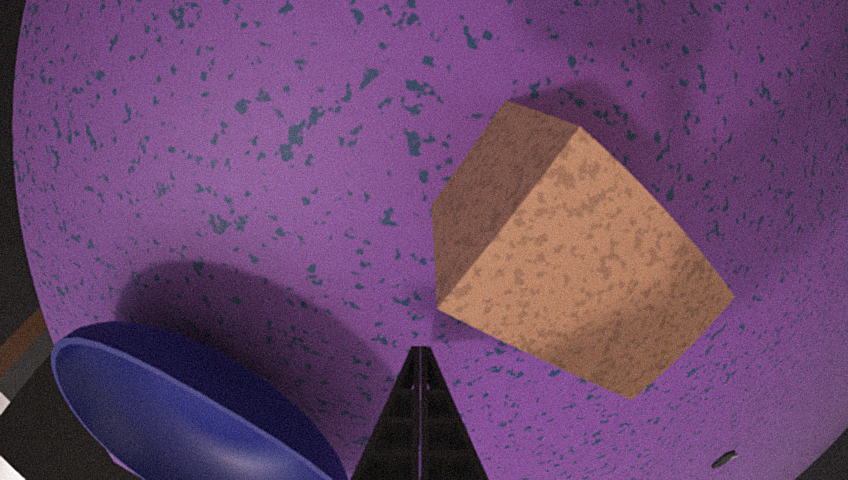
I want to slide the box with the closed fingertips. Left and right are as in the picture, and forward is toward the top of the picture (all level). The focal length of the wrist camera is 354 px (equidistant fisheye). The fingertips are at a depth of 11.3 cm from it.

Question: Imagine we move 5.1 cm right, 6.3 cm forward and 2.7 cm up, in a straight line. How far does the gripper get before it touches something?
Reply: About 3.4 cm
